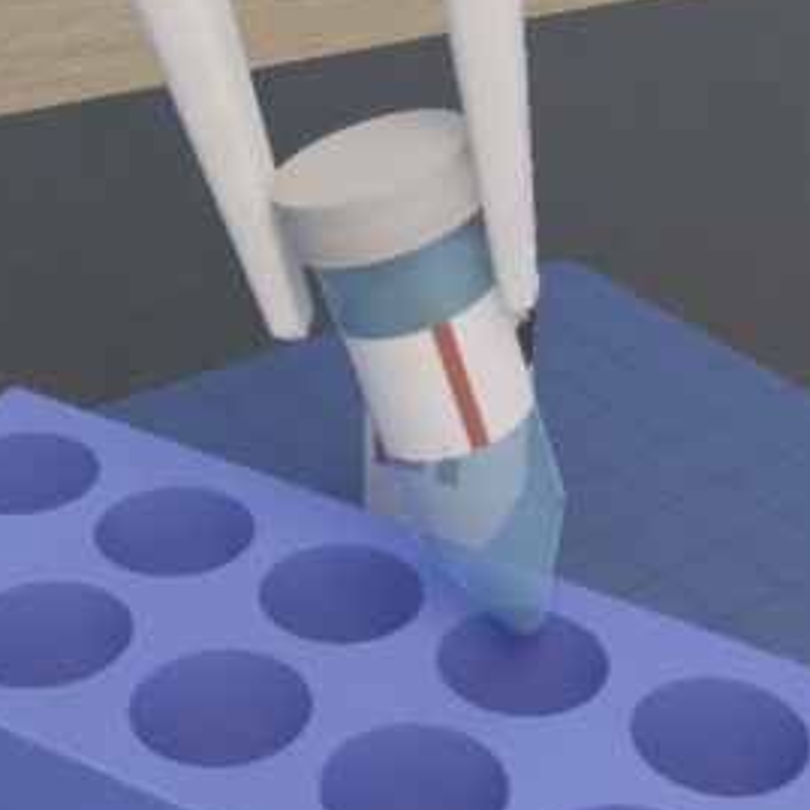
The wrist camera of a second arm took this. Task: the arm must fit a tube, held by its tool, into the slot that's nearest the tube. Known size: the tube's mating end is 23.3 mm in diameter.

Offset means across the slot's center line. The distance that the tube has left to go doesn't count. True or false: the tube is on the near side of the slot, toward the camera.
False
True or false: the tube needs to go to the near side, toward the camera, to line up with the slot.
True
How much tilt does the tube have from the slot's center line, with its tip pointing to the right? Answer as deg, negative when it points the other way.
19
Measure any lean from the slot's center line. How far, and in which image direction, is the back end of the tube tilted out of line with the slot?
19° to the left
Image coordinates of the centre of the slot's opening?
[522, 660]
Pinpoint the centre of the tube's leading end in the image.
[527, 622]
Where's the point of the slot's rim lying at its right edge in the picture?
[609, 667]
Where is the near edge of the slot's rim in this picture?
[518, 716]
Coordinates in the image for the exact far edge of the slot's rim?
[526, 608]
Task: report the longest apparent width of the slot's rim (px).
173 px
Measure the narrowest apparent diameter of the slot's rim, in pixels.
109 px
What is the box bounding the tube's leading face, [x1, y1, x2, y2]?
[509, 610, 544, 633]
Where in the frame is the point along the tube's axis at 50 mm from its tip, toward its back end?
[433, 349]
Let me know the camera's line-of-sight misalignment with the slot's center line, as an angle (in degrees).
51°
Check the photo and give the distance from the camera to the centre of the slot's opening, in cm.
25.5 cm
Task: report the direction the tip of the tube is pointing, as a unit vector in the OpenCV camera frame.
[0.28, 0.75, 0.60]
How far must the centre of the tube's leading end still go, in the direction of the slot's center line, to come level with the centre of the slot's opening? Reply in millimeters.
1.1 mm
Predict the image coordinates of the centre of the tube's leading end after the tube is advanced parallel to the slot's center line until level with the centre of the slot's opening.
[526, 627]
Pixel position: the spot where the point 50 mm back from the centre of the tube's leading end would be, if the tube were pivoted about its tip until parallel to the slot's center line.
[549, 340]
